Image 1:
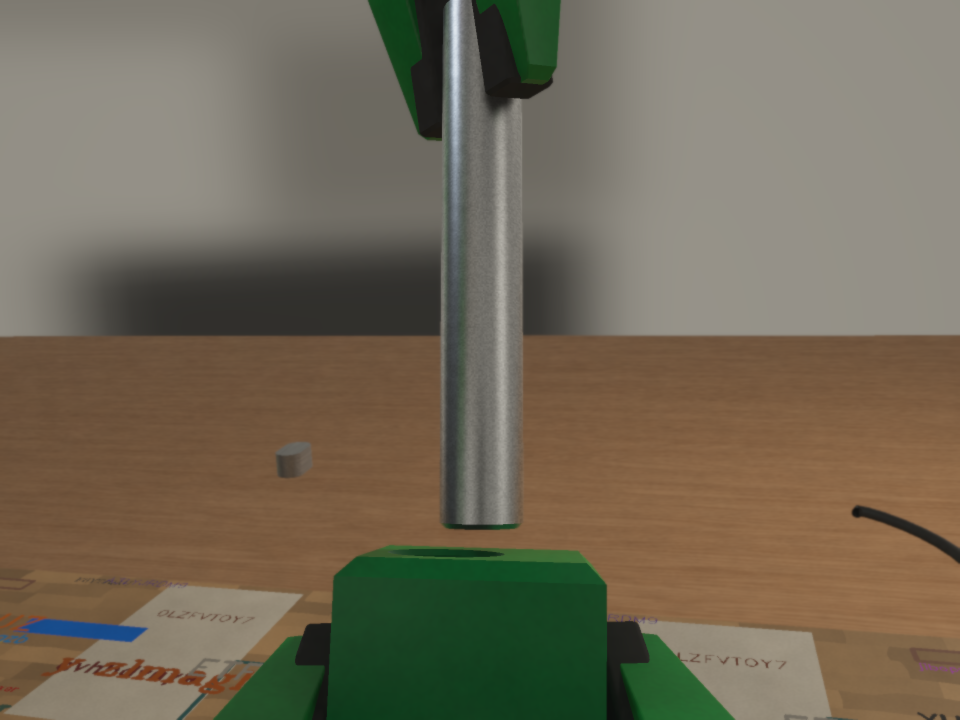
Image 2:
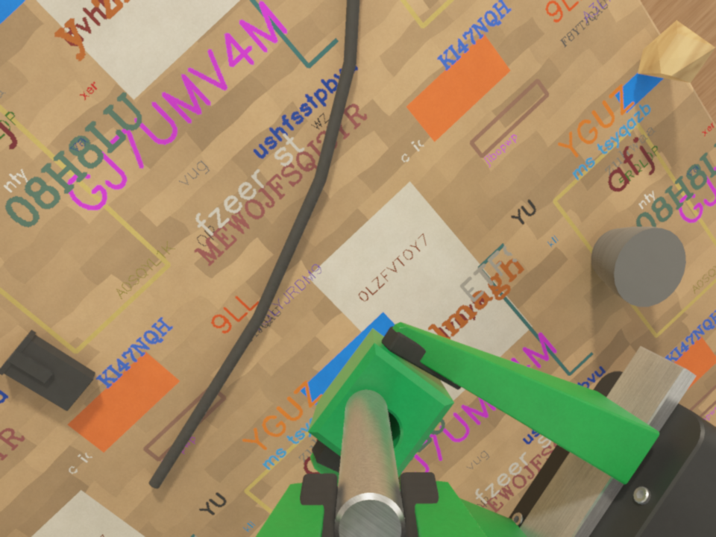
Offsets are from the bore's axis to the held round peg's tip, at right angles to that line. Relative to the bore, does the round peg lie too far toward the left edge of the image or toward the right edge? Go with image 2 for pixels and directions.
It lies too far toward the left edge.
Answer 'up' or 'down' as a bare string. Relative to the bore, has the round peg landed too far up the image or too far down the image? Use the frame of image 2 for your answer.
up
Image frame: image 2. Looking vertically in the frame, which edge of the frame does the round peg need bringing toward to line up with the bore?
The bottom edge
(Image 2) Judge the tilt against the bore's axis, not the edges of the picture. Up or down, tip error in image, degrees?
Up 2°
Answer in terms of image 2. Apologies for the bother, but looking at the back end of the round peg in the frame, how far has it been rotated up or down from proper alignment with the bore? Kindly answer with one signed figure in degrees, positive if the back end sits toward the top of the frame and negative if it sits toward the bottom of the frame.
-2°
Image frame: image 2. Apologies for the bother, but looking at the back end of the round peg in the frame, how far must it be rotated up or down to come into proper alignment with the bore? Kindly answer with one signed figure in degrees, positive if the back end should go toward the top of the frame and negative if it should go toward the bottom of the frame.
+2°
